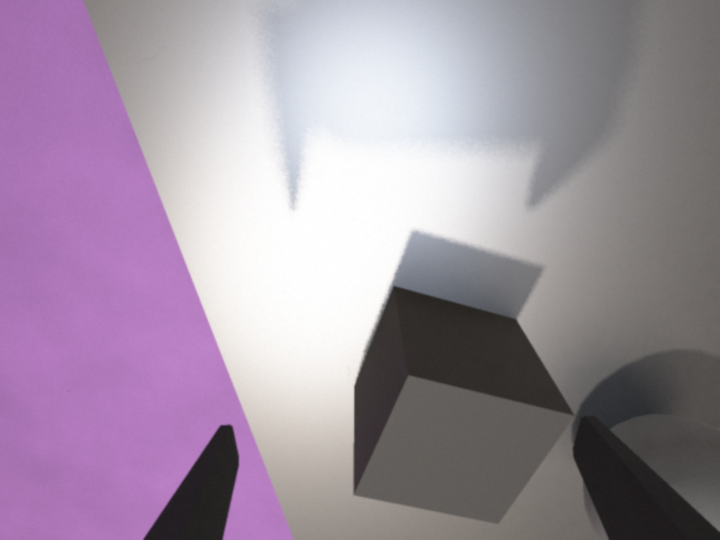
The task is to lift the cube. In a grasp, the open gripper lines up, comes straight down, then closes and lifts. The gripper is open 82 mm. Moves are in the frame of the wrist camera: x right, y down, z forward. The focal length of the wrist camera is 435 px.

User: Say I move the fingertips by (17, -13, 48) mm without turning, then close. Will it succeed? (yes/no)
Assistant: yes
